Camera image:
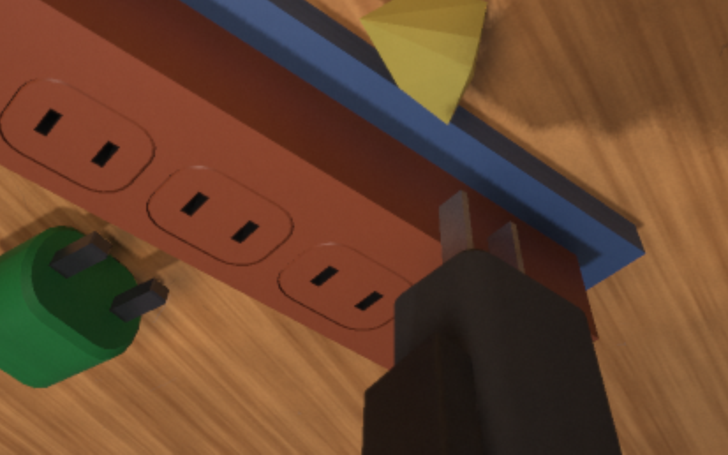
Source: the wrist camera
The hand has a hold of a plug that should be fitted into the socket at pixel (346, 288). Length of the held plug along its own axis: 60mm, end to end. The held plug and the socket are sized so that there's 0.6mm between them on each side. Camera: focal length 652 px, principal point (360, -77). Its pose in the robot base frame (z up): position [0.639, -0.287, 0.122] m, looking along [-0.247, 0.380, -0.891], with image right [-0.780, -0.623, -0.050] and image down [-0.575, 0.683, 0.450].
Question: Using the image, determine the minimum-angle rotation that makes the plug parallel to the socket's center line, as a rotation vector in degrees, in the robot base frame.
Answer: [0, 0, 0]
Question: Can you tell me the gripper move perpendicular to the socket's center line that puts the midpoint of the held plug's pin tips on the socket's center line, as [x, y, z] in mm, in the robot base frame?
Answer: [0.0, 41.2, 0.0]
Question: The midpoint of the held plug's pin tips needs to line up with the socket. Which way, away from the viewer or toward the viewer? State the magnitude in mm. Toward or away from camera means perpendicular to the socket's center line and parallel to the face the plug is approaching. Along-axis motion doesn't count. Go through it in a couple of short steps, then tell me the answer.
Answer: Tip at (477, 214), socket at (346, 288)
Gap along the axis ≈ 5.4 mm
Pushed straight in, it lands at (474, 191)
Its miss has a component of 99.2 px toward the viewer
Scale that way ≈ 3.19 px/mm
Offset = 99.2 / 3.19 = 31.1 mm
Answer: 31.1 mm away
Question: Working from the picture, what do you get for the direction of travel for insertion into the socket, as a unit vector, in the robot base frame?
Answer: [0.00, 0.00, -1.00]
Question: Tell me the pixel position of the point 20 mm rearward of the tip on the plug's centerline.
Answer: (490, 317)
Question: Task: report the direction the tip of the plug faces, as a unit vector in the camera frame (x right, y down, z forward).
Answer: [0.05, -0.45, 0.89]
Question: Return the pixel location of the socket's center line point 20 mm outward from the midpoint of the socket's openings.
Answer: (339, 385)
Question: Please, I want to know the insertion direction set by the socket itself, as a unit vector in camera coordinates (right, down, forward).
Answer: [0.05, -0.45, 0.89]
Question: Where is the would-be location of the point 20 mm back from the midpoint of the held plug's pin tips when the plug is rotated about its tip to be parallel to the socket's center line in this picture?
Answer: (490, 317)
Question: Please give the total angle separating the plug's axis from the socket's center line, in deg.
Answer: 0
